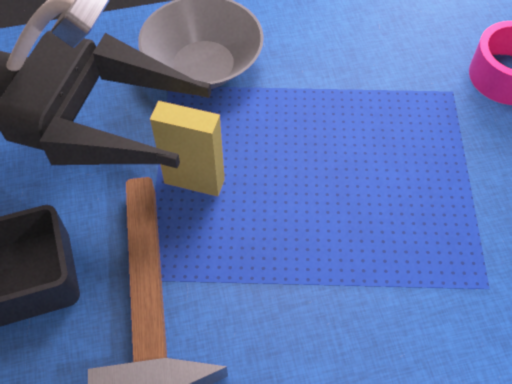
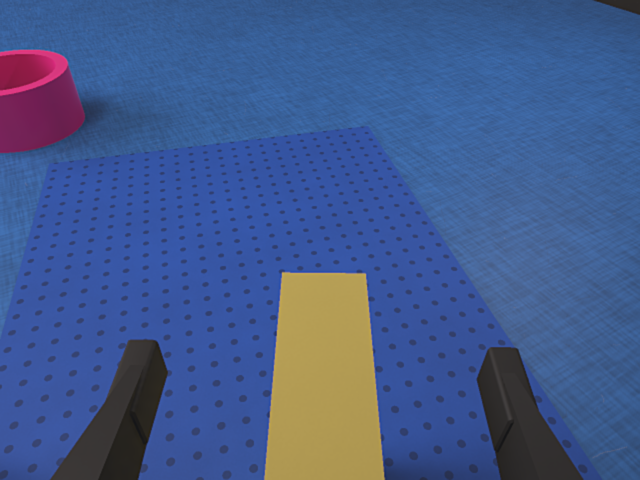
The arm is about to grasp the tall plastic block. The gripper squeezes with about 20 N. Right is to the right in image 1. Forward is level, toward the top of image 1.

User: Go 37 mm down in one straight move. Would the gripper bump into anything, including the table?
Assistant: No.
